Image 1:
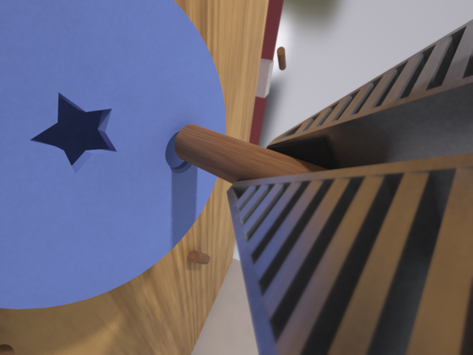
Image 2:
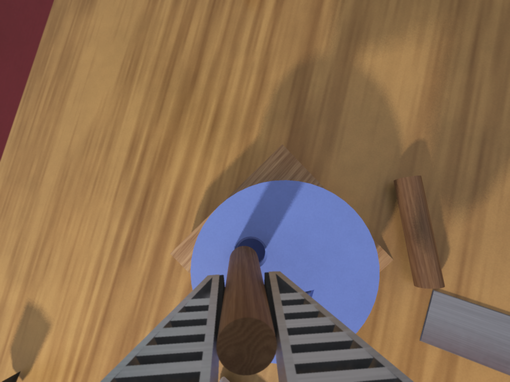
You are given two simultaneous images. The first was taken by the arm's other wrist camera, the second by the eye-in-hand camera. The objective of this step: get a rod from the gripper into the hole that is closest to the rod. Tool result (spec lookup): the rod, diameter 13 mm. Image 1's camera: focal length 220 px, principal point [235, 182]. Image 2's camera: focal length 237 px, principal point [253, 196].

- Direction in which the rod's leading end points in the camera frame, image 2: [-0.05, -0.06, 1.00]
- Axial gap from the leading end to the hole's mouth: 2.1 mm
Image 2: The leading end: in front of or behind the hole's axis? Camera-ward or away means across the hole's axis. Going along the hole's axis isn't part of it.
Behind
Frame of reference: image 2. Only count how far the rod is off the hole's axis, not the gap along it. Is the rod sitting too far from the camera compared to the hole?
Yes
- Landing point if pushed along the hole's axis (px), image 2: [244, 258]
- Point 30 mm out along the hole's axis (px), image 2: [246, 280]
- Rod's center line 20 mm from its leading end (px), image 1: [234, 161]
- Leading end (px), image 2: [243, 259]
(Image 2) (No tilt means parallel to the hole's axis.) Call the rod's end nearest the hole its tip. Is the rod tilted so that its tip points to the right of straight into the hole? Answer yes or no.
no
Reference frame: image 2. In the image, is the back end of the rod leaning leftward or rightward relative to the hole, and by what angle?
Rightward, 5°
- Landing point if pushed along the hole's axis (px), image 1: [185, 141]
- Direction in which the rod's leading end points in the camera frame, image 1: [-0.77, -0.37, 0.52]
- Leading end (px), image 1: [190, 142]
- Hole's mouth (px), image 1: [182, 152]
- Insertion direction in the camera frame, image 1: [-0.83, -0.31, 0.47]
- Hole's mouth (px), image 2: [250, 253]
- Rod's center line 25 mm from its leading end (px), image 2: [244, 283]
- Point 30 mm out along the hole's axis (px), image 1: [256, 177]
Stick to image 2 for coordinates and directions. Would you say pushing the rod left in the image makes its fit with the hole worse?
Yes
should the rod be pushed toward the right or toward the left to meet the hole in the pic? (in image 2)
toward the right
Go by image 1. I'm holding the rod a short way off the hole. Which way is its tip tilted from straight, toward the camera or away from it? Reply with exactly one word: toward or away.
away
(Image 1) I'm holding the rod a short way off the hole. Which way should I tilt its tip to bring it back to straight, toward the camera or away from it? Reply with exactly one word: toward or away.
toward
